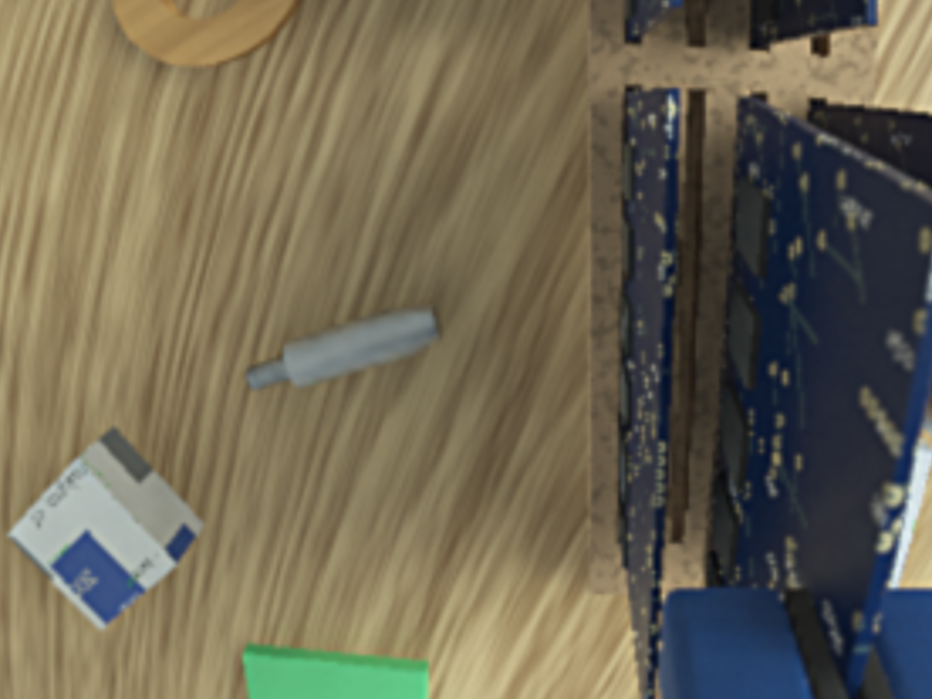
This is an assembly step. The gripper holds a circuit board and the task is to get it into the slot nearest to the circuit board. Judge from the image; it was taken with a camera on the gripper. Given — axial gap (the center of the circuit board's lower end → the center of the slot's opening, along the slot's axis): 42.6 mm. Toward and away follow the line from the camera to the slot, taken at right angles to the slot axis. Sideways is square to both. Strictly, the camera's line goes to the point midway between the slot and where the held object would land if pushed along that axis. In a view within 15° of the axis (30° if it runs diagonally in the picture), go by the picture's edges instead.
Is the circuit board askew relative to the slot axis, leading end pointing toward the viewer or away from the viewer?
toward
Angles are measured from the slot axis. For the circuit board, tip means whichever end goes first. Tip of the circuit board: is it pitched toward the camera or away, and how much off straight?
Toward, 5°
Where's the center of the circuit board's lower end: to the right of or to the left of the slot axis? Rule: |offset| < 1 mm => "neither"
neither
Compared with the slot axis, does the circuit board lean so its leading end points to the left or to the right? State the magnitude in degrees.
right, 2°
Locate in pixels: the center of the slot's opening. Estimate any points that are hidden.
[688, 330]
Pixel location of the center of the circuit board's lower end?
[722, 405]
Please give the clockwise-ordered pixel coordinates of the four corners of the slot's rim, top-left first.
[687, 92], [704, 93], [684, 538], [670, 538]
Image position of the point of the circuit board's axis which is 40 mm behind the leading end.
[774, 559]
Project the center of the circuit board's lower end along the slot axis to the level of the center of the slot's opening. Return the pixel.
[686, 330]
